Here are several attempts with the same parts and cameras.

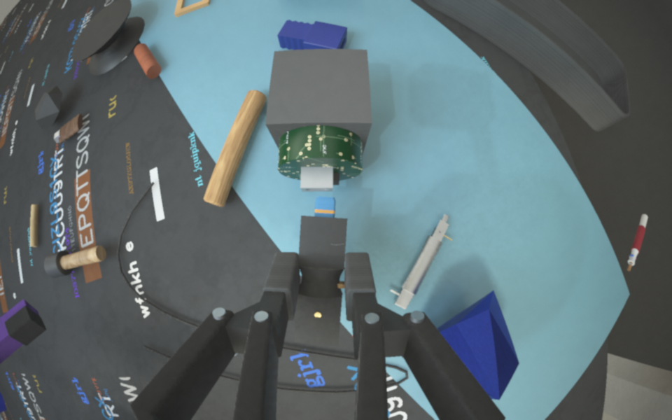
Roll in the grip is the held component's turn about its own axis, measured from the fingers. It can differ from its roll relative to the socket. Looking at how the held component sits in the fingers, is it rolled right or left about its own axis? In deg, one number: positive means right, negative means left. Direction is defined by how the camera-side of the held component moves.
0
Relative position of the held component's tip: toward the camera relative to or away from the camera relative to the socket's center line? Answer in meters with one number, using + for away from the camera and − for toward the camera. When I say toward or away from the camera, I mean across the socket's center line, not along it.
-0.005
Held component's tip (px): [325, 197]
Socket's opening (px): [317, 189]
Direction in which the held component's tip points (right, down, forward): [0.07, -1.00, 0.04]

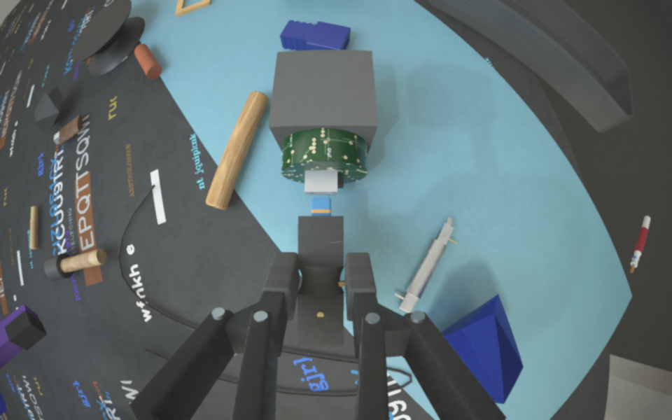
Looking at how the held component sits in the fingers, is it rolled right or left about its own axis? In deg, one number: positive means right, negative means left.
0
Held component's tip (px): [321, 197]
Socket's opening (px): [321, 193]
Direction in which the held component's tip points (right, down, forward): [0.00, -0.99, 0.14]

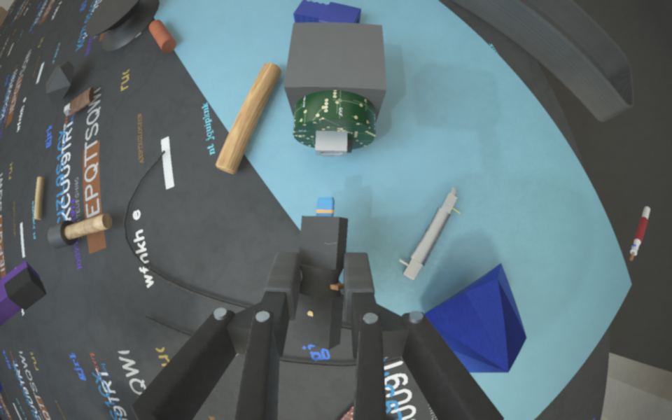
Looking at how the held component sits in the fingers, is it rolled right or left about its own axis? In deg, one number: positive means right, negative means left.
-32
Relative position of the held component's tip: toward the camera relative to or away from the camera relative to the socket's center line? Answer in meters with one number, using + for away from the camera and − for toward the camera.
-0.002
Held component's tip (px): [326, 197]
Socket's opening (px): [331, 153]
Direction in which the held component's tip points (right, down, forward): [0.07, -0.99, 0.09]
